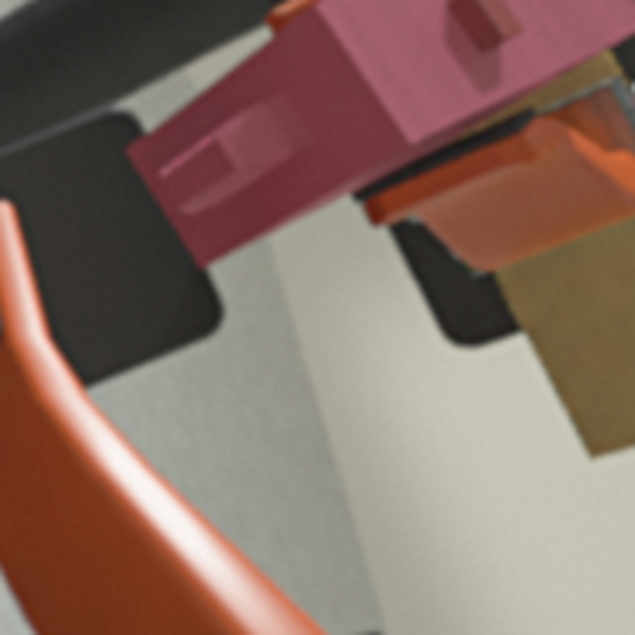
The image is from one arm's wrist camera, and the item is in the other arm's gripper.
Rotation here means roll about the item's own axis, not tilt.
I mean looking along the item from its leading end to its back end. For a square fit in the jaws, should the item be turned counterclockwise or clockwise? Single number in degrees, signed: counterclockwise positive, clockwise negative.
-7

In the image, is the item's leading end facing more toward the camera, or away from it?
toward
